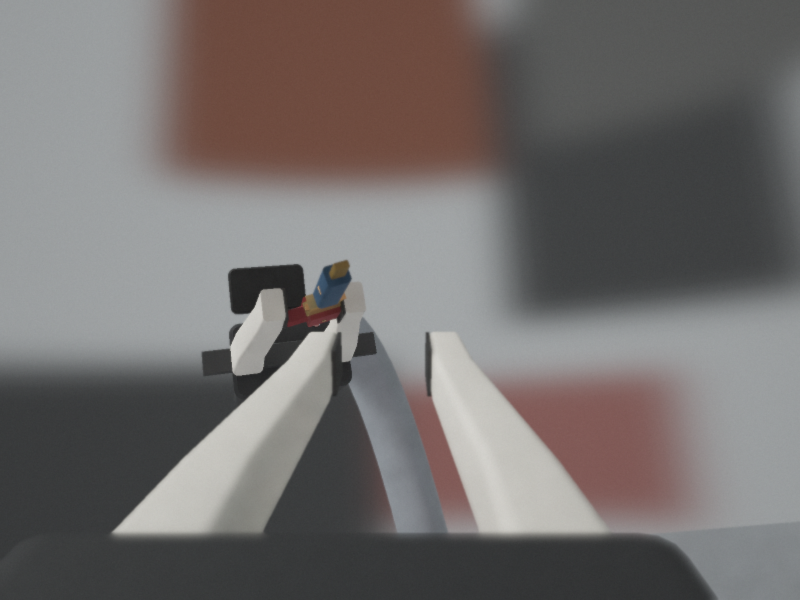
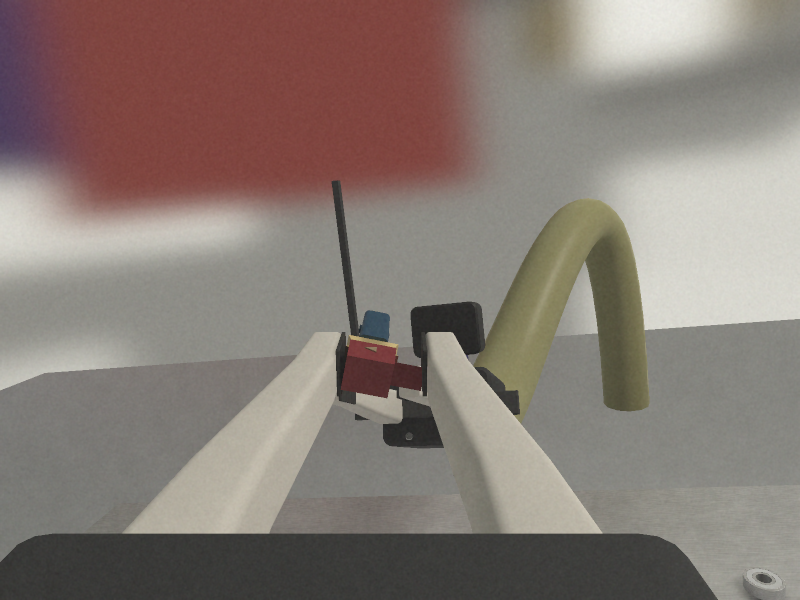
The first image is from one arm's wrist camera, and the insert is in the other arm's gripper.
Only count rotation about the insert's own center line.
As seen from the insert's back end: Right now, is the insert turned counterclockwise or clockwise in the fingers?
clockwise
